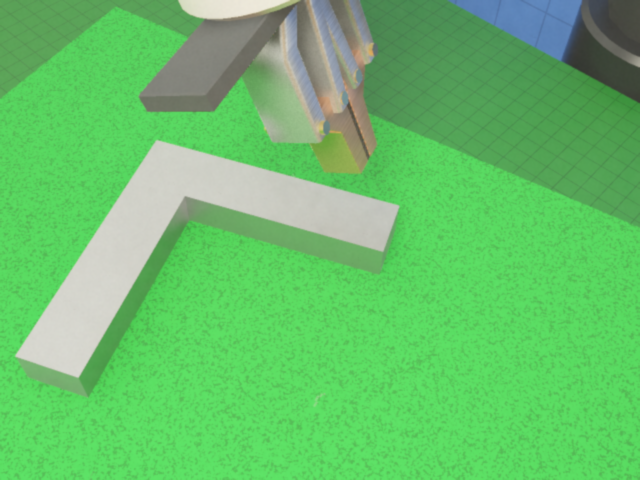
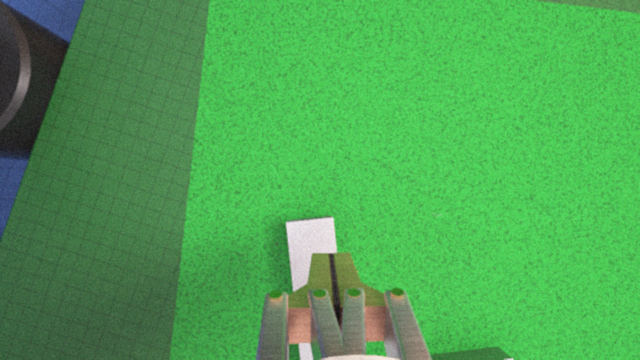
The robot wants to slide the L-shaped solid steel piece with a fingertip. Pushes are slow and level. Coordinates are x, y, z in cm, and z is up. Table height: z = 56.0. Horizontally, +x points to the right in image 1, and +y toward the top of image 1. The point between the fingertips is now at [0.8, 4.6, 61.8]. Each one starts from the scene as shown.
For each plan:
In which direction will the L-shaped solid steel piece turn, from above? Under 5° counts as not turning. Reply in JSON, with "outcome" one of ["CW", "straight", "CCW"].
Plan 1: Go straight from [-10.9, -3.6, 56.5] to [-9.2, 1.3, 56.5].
{"outcome": "CW"}
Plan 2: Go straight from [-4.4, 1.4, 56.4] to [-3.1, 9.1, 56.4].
{"outcome": "CCW"}
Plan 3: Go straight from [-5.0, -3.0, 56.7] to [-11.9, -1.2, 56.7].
{"outcome": "CW"}
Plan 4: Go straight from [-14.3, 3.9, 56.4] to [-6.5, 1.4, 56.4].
{"outcome": "CCW"}
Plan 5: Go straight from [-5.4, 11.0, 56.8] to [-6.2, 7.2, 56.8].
{"outcome": "CCW"}
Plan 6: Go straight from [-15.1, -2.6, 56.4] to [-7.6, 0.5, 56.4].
{"outcome": "CCW"}
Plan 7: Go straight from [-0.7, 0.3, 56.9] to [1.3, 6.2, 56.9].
{"outcome": "CCW"}
